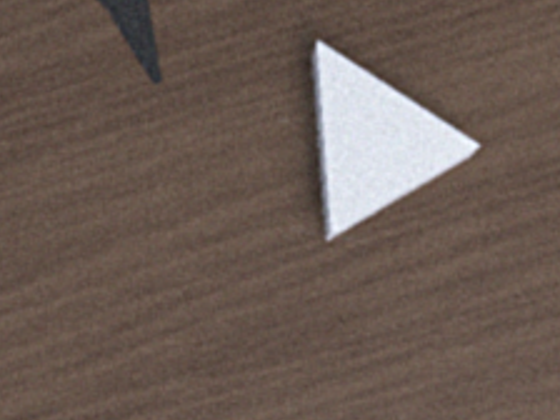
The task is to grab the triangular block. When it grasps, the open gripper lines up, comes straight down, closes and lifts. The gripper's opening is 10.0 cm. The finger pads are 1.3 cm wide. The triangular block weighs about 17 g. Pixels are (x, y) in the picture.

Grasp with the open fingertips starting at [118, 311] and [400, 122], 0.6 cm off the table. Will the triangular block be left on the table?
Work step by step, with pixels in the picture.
Way in: a finger hits the triangular block at [416, 128].
Answer: Yes.
